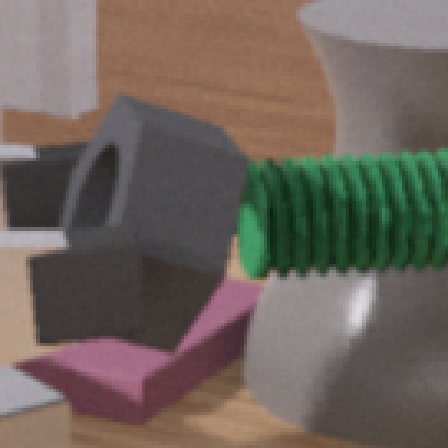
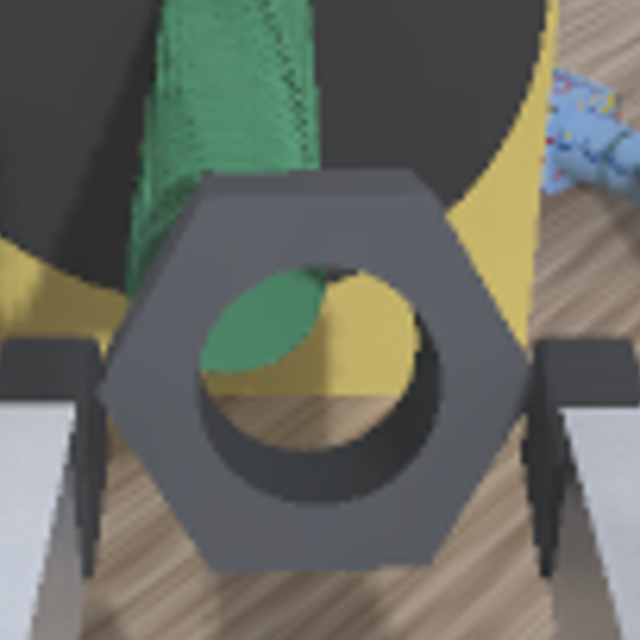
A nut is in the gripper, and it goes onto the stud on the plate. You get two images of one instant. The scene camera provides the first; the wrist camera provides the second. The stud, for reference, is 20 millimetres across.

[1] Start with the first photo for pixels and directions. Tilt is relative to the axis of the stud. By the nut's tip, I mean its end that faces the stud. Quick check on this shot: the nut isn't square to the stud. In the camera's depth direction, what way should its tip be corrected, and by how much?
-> Toward the camera, 9.0°

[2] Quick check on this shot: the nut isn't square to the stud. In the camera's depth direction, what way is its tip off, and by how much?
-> Away from the camera, 9.0°

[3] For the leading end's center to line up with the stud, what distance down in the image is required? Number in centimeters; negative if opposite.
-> -0.25

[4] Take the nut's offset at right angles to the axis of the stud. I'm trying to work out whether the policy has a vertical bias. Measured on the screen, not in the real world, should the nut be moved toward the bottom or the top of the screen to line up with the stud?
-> Top

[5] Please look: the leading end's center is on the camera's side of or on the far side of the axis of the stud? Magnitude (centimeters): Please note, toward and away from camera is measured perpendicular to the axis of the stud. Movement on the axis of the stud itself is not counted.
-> Camera's side, 0.74 cm

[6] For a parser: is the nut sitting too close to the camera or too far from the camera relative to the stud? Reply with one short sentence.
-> It is too close to the camera.

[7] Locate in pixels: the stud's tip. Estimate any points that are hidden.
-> [245, 220]

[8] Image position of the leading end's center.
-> [198, 238]

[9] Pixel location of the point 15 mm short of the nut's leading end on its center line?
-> [105, 211]

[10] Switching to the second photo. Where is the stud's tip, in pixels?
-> [224, 293]

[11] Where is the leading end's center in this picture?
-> [306, 344]

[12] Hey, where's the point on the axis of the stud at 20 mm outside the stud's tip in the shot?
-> [219, 413]

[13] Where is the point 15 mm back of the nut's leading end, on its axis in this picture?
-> [318, 382]

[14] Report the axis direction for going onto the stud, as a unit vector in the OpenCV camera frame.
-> [0.00, -0.58, 0.82]

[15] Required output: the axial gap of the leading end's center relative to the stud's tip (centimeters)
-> 0.89 cm

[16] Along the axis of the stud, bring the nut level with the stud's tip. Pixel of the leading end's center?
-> [305, 294]

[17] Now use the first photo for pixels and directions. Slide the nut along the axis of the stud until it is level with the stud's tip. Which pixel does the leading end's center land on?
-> [256, 235]
